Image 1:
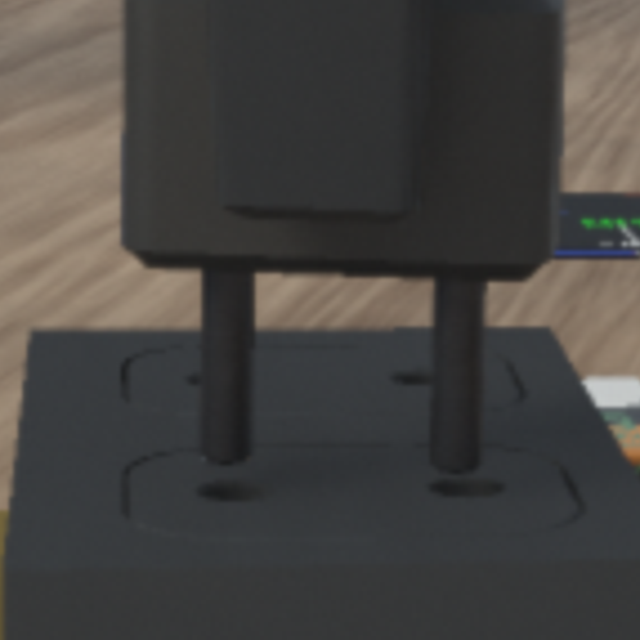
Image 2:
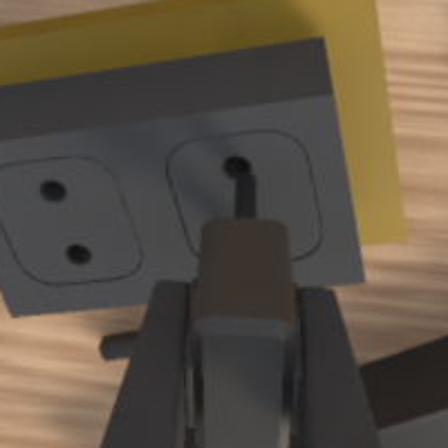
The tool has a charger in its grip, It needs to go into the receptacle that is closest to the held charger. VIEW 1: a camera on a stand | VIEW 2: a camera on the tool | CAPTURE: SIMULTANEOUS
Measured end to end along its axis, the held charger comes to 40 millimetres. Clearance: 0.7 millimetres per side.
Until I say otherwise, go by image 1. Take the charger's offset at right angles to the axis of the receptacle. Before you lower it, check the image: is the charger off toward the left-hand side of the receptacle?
Yes
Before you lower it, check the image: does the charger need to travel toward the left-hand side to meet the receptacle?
No
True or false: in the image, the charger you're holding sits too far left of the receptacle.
True
